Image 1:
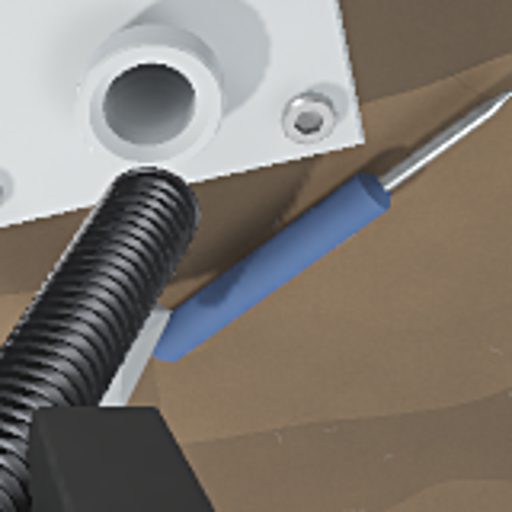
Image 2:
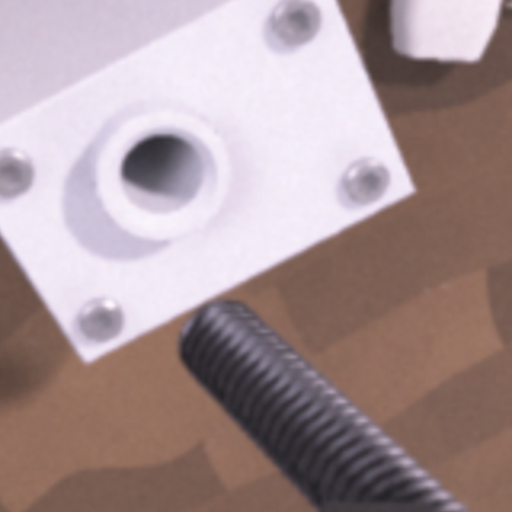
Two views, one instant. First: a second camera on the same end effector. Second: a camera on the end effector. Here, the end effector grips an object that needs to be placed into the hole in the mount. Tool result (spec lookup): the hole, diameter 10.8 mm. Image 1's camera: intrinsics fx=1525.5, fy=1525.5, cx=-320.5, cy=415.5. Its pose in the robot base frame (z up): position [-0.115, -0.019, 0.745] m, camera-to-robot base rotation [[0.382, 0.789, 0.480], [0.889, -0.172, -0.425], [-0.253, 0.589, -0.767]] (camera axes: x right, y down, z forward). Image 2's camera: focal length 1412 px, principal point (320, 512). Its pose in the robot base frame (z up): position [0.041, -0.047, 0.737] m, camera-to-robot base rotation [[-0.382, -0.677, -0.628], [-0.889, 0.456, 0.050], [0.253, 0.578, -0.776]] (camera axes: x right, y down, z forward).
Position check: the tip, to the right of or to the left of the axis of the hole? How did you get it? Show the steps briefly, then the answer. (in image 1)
Tip at (152, 208), hole at (148, 110)
Gap along the axis ≈ 32.7 mm
Pushed straight in, it lands at (156, 73)
Its miss has a component of 6.3 px to the right
Scale that way ≈ 8.85 px/mm
Offset = 6.3 / 8.85 = 0.7 mm
=> Right
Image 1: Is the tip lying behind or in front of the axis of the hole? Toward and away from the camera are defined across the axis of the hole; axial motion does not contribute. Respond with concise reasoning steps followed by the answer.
Image 1: tip at (152, 208), hole at (148, 110)
Image 2: tip at (216, 337), hole at (163, 179)
Let g be the gap along the axis, d the offset away from image 1's camera, and s the offset to the right in image 1
s ≈ 0.7 mm
In image 1 it looks 9.7 mm out along the axis: 0.43 g + 0.9 d = 9.7
In image 2 it looks 17.7 mm out along the axis: 0.41 g - 0.9 d - 0.15 s = 17.7
Solving: g = 32.7 mm, d = -4.9 mm
=> In front
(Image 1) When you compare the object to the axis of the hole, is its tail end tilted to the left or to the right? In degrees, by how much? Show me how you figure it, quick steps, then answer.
Tip at (152, 208)
30 mm back along its center line: (59, 360)
If it were straight, that would be at (147, 378)
The difference has a component of 88.6 px to the left
At about 11.99 px/mm, that's 88.6 / 11.99 = 7.4 mm
Its tail end leans asin(7.4 / 30) = 14° that way, so its tip points to the right
=> Left, 14°
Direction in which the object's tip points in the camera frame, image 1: [0.49, -0.54, 0.69]
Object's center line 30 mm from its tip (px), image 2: (353, 474)
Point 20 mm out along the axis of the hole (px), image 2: (192, 248)
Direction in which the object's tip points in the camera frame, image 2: [-0.49, -0.52, 0.70]
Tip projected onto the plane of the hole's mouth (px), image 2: (166, 214)
